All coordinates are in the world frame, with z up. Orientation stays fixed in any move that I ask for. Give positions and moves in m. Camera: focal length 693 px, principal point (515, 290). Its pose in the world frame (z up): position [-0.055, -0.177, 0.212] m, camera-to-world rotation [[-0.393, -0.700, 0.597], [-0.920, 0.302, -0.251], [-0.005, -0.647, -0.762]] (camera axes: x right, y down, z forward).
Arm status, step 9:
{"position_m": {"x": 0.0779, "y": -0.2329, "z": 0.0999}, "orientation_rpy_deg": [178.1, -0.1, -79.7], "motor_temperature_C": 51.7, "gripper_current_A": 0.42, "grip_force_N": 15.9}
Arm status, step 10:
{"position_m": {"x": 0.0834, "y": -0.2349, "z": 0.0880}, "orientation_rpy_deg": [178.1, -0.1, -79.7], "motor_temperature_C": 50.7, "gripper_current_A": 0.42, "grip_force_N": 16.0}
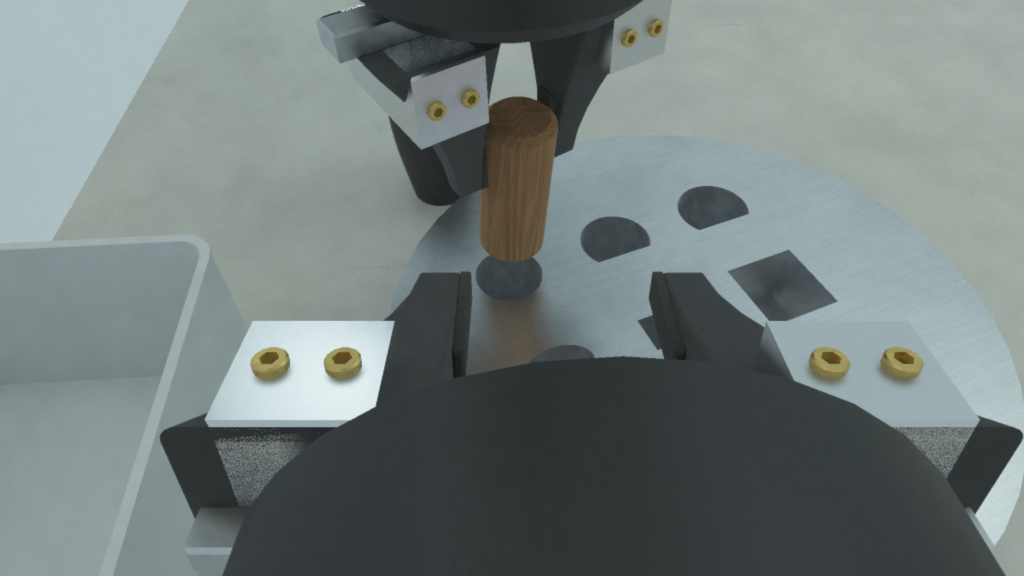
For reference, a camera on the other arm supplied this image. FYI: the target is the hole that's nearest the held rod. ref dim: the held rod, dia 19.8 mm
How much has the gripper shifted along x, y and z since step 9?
{"x": 0.0055, "y": -0.0020, "z": -0.0119}

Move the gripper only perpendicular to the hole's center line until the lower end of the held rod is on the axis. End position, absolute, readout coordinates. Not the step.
{"x": 0.0797, "y": -0.2324, "z": 0.0880}
